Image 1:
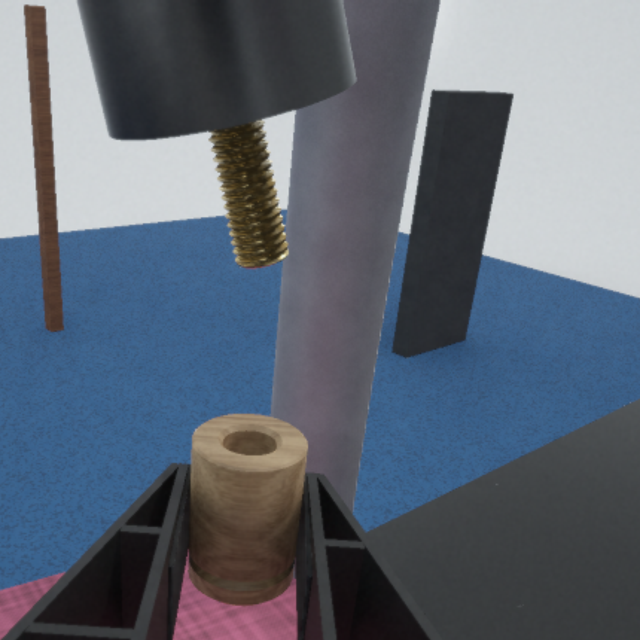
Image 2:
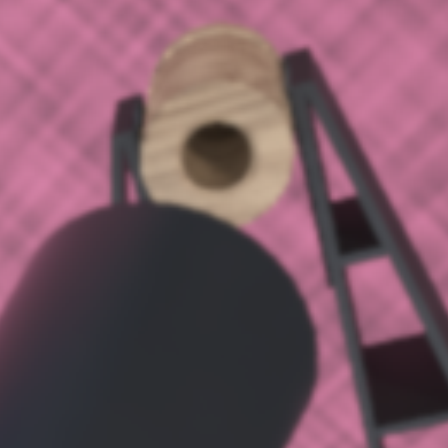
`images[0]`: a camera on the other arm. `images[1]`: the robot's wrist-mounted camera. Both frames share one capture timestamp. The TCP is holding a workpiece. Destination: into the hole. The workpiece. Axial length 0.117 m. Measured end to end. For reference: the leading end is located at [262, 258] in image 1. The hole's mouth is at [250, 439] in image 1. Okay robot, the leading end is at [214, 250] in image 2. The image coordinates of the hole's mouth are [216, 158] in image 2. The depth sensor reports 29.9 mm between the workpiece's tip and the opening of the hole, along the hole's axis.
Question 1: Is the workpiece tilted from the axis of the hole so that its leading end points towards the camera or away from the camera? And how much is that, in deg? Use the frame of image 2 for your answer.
towards, 7°
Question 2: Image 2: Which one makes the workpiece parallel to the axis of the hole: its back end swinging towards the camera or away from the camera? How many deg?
towards, 7°
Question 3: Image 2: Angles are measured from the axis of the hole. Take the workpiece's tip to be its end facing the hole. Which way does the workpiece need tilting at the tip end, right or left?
Left
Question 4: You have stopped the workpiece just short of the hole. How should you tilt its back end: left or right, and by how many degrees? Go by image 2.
Right, 14°
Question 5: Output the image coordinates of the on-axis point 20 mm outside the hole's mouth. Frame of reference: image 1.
[258, 323]
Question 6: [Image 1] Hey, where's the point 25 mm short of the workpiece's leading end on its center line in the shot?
[224, 70]
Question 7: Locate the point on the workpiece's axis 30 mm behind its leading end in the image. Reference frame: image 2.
[136, 392]
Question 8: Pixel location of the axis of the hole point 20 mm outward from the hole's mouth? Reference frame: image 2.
[215, 216]
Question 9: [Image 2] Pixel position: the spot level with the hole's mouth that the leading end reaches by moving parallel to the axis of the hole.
[216, 160]
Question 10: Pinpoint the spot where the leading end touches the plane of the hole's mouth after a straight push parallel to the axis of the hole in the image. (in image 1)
[249, 440]
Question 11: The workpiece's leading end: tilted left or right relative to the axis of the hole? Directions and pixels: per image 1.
right
